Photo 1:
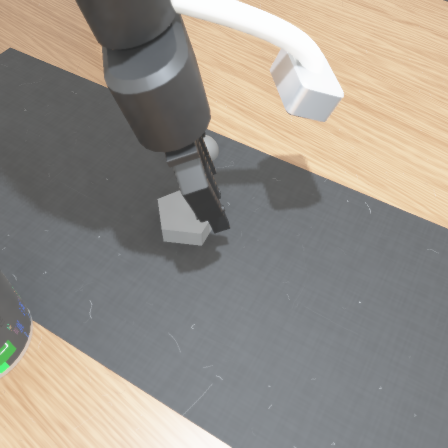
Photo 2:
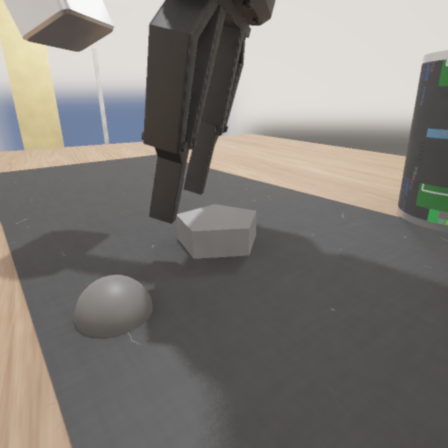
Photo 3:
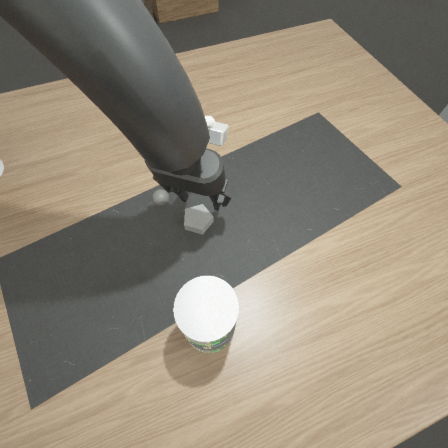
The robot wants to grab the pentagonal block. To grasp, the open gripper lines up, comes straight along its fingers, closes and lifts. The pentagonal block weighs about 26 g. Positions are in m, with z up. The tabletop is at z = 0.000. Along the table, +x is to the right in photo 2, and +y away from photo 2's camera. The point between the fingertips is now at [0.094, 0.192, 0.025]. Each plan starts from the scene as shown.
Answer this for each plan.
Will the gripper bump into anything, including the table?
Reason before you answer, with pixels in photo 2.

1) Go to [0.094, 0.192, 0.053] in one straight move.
Path of the gripper's tip: [180, 202] to [177, 156]
Height above the table: 0.025 m to 0.053 m
Nothing is in the way.
Answer: No

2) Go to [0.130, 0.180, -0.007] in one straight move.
Path of the gripper's tip: [180, 202] to [239, 256]
Height above the table: 0.025 m to -0.007 m
After 0.012 m, a finger hits the pentagonal block at [213, 204].
Answer: Yes
